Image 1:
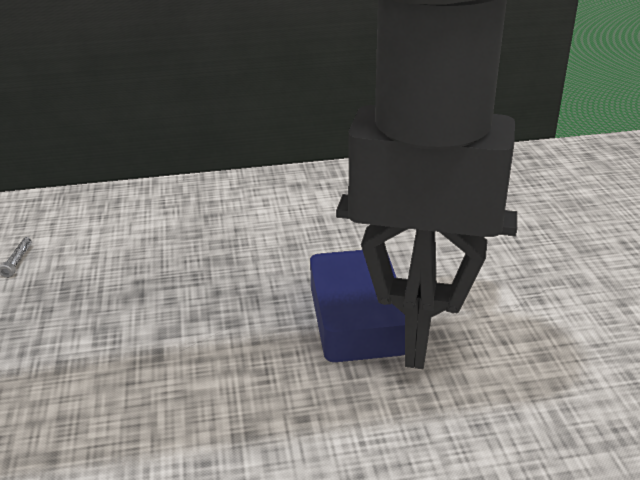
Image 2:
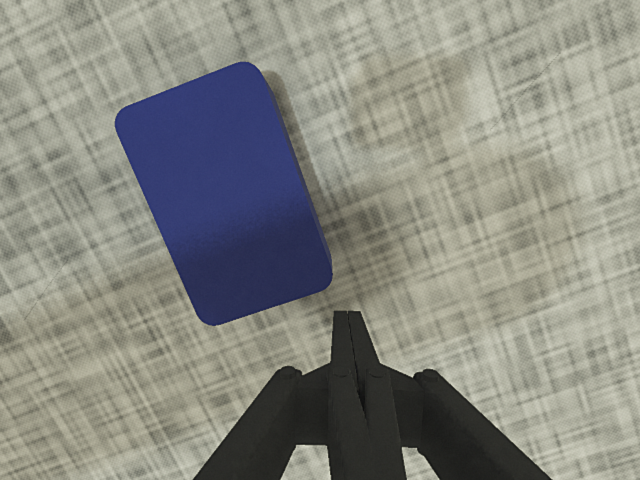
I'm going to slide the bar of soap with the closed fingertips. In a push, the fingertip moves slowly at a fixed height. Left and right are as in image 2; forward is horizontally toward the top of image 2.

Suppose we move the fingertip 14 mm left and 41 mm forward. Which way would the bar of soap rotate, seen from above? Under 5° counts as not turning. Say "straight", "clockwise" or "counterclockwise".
counterclockwise

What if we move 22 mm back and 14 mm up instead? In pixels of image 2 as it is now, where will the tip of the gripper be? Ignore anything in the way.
(347, 394)
